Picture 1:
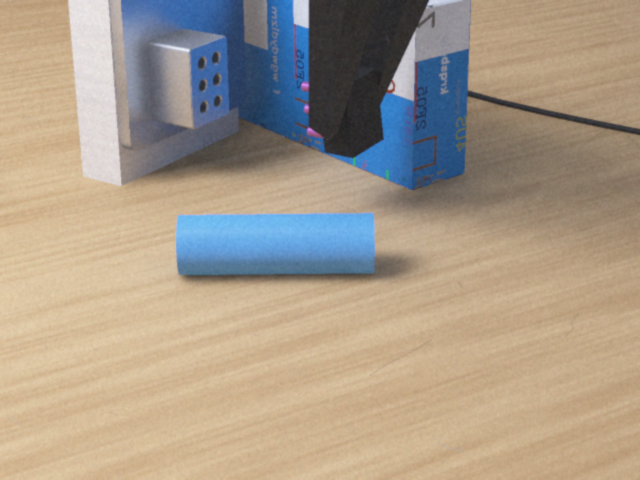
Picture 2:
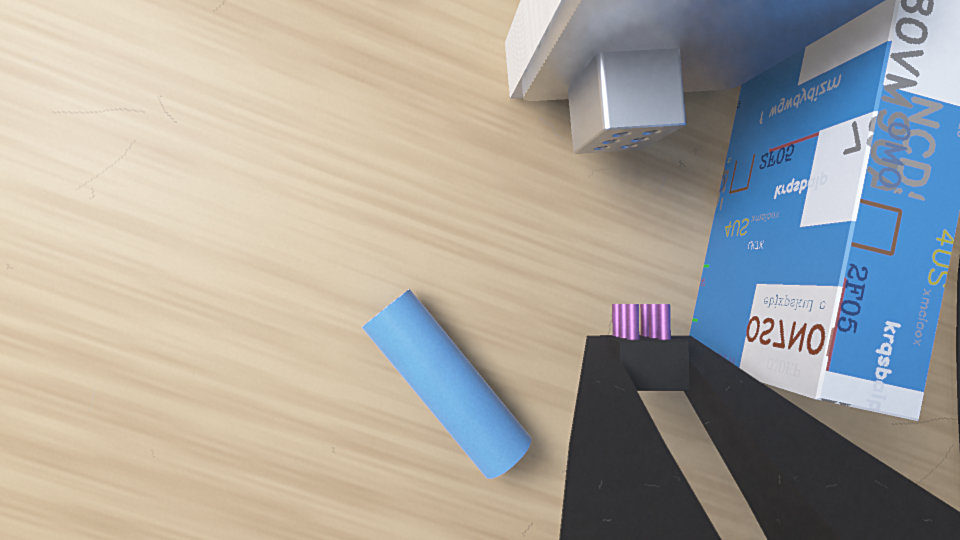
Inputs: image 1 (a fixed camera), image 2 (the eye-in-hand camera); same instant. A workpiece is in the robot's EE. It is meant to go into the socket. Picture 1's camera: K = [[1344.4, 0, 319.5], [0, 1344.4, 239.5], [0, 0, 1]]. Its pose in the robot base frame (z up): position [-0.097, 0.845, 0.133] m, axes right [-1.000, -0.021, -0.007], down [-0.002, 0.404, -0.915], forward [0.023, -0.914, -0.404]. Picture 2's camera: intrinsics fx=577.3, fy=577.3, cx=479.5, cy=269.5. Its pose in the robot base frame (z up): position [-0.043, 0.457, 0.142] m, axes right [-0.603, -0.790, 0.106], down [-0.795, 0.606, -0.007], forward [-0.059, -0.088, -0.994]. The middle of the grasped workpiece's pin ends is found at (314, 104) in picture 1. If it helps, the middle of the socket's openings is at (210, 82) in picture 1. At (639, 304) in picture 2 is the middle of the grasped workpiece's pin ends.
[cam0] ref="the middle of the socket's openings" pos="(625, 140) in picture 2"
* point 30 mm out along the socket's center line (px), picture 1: (280, 96)
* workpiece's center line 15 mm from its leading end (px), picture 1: (350, 110)
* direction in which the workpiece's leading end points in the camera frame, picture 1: [-0.78, -0.20, 0.60]
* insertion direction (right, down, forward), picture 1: [-0.83, -0.22, 0.51]
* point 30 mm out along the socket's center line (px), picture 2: (635, 251)
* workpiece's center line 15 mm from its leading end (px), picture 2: (640, 360)
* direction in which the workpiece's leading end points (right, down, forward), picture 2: [0.00, -1.00, 0.06]
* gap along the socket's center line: 44.1 mm
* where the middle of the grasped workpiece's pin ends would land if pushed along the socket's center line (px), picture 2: (625, 141)
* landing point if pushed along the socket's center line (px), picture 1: (210, 83)
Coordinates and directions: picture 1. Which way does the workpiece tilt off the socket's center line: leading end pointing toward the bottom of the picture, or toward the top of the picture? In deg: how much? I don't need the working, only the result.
1° down
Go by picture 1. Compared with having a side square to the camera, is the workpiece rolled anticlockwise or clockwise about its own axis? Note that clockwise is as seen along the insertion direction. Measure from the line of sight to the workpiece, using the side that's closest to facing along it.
anticlockwise
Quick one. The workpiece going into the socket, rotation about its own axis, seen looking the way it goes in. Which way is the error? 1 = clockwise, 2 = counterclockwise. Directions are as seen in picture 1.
2
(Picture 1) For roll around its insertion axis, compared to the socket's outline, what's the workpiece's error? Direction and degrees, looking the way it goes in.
Counterclockwise 6°
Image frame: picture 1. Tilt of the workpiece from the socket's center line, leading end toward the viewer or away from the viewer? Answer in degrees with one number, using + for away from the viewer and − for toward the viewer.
6
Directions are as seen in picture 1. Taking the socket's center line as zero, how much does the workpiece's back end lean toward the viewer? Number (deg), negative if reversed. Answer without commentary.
6
